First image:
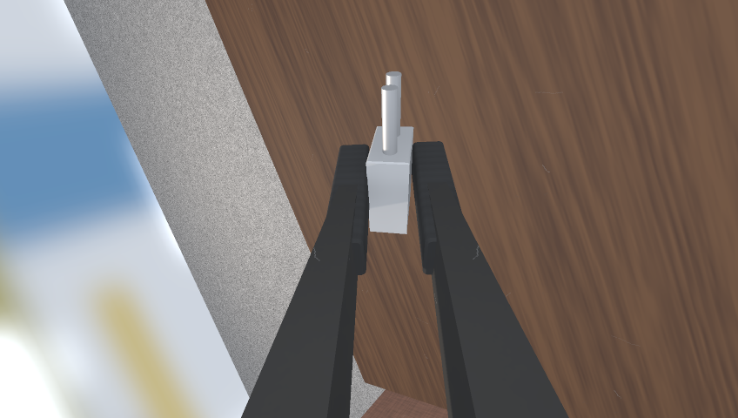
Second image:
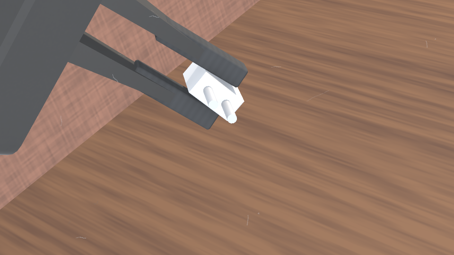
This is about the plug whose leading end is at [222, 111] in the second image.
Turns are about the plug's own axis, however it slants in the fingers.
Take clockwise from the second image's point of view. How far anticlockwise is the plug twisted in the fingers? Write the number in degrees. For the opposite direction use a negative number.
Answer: -6.7
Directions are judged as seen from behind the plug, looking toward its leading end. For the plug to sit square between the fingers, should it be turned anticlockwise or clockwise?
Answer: Clockwise
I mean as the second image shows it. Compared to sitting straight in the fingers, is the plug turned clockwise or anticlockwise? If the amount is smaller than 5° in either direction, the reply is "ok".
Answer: Clockwise
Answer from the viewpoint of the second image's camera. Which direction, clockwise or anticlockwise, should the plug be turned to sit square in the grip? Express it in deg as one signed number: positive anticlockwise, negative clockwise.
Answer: 6.7
